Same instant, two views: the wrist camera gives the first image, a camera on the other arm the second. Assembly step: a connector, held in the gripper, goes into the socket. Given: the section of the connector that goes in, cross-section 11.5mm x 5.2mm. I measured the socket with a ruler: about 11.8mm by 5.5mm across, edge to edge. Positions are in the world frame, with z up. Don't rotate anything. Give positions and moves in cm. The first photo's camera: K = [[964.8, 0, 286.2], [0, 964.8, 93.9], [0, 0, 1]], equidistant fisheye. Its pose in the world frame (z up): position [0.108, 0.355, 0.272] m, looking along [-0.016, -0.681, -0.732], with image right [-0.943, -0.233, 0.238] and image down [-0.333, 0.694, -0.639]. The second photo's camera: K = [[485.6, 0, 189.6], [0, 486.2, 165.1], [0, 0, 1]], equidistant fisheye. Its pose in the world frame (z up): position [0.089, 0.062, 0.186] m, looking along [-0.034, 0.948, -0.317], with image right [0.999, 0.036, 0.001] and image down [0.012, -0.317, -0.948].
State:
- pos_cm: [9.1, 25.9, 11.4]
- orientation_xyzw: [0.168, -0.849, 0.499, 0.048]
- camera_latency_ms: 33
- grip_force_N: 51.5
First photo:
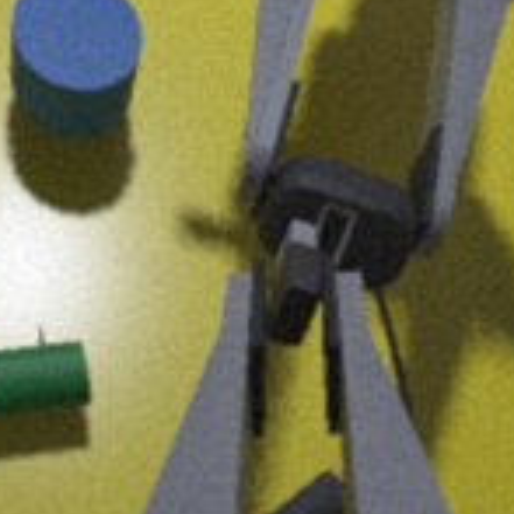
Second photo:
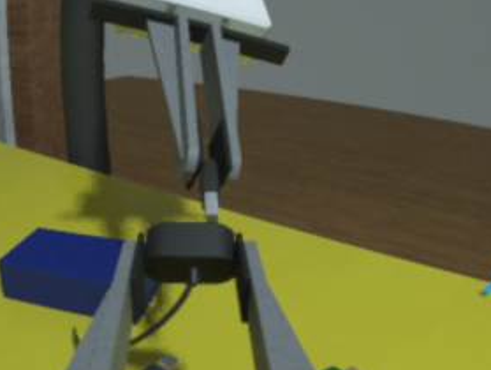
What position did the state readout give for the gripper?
[9.1, 25.9, 11.4]

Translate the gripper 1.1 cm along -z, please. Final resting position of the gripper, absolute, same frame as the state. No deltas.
[9.1, 25.9, 10.3]
